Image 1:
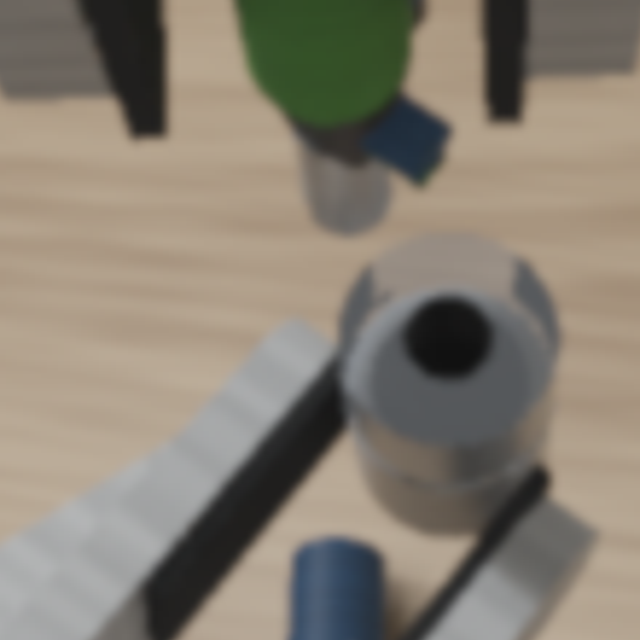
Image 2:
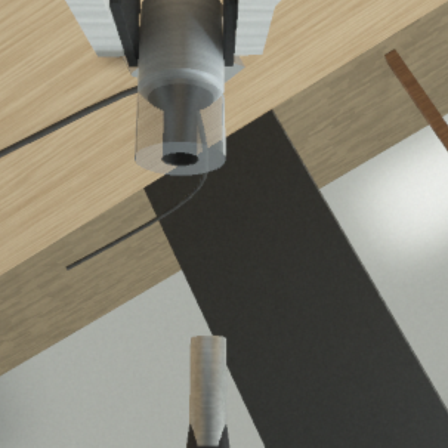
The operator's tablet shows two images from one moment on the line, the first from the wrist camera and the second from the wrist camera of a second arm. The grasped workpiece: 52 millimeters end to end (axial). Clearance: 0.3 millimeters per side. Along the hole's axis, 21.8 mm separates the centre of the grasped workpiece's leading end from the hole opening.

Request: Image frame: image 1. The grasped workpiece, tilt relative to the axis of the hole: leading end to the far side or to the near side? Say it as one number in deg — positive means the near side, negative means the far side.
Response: -1
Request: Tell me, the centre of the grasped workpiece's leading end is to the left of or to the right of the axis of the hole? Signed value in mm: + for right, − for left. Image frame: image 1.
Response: -4.1
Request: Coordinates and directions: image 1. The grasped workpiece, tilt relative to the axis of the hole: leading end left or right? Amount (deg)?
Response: 0°
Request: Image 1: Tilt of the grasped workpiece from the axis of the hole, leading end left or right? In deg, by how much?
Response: 0°
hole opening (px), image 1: [448, 337]
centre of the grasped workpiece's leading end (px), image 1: [347, 196]
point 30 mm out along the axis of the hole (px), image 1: [440, 133]
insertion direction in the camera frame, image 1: [0.02, 0.29, 0.96]
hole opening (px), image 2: [180, 159]
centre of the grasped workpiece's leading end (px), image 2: [208, 337]
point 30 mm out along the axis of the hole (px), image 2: [176, 422]
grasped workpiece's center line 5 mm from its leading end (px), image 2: [208, 387]
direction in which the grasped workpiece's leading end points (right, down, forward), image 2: [0.01, -0.89, 0.46]
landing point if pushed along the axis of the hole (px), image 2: [207, 152]
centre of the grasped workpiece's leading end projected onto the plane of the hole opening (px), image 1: [367, 334]
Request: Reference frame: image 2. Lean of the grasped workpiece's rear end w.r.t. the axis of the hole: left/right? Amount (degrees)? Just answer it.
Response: left, 1°
